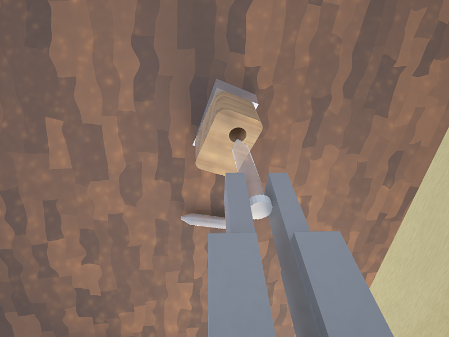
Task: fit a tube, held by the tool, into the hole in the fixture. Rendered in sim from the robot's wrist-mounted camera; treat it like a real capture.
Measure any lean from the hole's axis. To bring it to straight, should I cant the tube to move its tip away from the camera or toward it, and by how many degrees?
Tip away from the camera, 2.7°

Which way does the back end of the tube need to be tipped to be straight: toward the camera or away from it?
The back end needs to be tipped toward the camera.

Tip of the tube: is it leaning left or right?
Left.
